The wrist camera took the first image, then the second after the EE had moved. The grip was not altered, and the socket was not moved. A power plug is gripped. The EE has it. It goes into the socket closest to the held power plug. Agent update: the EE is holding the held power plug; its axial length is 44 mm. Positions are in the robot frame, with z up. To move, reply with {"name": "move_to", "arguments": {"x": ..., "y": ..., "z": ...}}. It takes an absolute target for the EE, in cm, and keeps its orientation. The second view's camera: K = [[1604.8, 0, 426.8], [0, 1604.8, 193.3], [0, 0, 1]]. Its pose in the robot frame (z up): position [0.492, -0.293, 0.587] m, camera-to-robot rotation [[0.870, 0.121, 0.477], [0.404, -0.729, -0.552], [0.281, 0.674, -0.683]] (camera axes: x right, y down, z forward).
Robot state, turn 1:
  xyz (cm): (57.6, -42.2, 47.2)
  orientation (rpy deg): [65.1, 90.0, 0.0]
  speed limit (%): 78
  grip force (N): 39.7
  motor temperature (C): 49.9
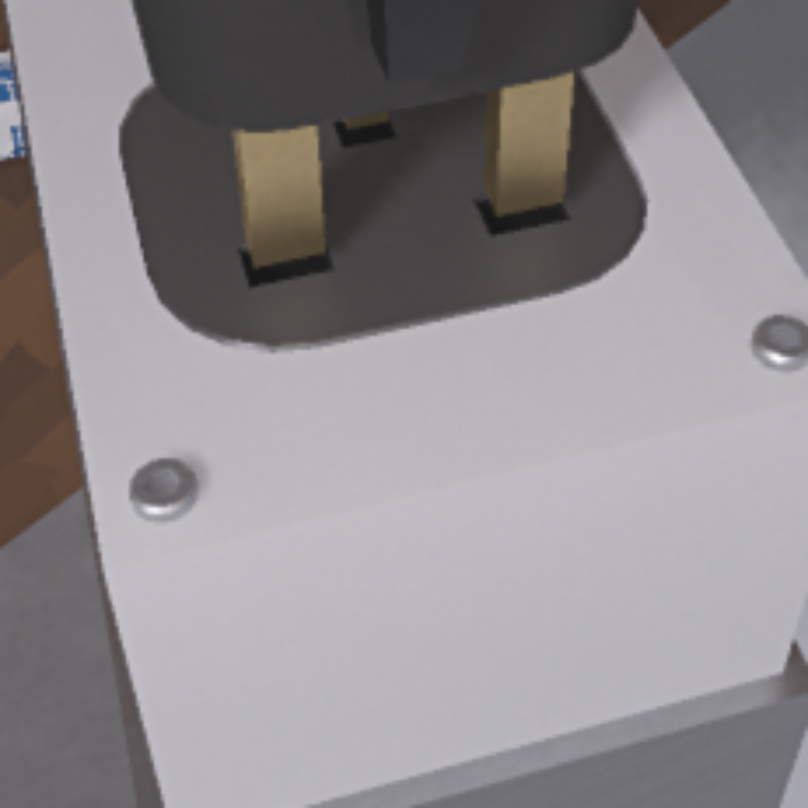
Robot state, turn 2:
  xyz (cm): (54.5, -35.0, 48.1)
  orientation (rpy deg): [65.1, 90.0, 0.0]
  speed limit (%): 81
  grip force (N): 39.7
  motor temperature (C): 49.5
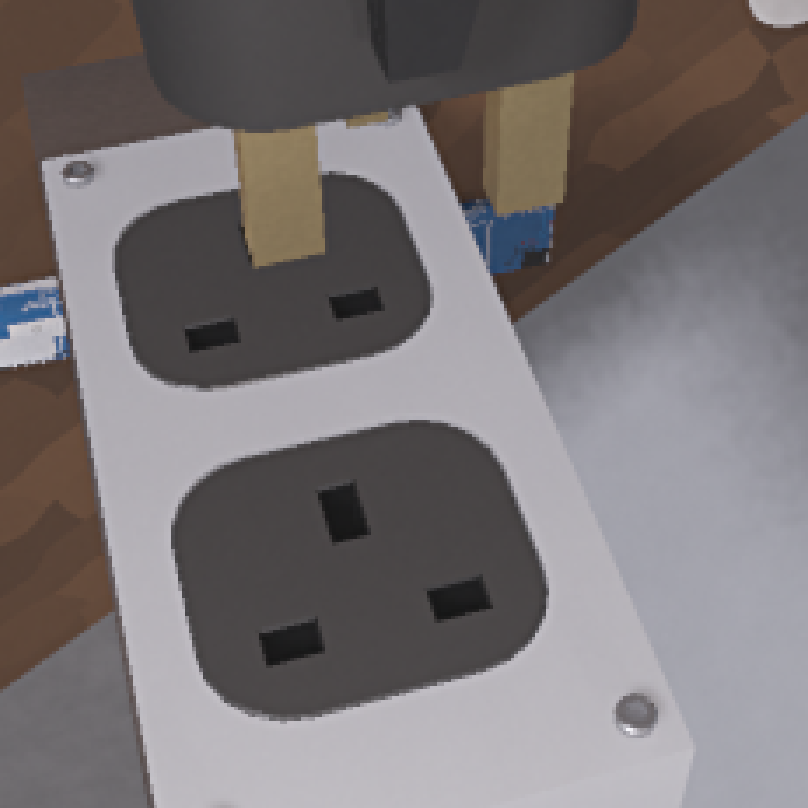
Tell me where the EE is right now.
(54.5, -35.0, 48.1)
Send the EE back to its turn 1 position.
{"name": "move_to", "arguments": {"x": 57.6, "y": -42.2, "z": 47.2}}
